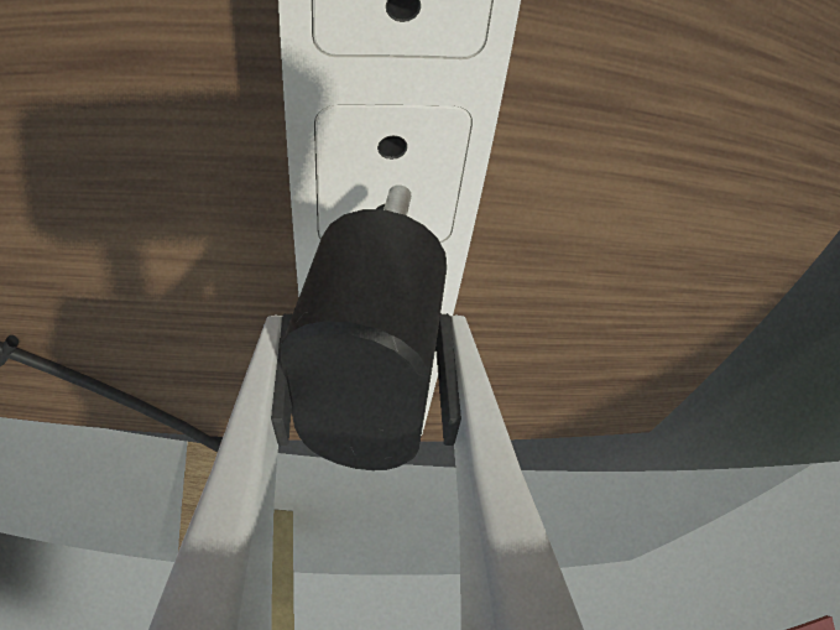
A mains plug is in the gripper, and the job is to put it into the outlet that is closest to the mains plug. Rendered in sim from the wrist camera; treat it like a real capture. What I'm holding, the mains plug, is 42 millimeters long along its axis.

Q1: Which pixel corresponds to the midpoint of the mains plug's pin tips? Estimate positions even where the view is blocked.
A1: x=398, y=230
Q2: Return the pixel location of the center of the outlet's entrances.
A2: x=389, y=182
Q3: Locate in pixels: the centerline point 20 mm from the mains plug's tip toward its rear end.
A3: x=380, y=305
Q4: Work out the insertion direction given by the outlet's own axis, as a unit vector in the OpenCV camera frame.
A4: [-0.05, -0.77, 0.64]
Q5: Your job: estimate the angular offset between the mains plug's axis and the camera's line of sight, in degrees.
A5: 42 degrees
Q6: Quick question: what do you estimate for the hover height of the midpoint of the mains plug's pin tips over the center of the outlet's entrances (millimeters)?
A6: 17.1 mm
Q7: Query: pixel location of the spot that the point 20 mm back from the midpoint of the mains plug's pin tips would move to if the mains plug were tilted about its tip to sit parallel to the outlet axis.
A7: x=408, y=311
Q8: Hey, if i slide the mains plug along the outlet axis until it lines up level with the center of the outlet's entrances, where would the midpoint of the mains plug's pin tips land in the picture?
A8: x=391, y=175
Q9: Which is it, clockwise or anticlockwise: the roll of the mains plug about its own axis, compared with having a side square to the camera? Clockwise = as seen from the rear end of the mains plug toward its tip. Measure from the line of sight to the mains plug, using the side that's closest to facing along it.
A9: Anticlockwise
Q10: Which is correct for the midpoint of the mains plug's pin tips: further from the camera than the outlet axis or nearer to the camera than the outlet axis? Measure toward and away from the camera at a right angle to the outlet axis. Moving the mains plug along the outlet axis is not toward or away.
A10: Nearer
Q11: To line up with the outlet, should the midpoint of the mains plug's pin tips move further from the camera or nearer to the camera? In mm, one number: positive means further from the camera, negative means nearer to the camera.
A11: +1.8
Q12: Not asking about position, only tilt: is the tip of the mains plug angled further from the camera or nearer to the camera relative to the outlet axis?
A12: Further
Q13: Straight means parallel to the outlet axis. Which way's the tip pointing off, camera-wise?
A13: Away from the camera.
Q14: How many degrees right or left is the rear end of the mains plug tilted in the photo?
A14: 14° left.
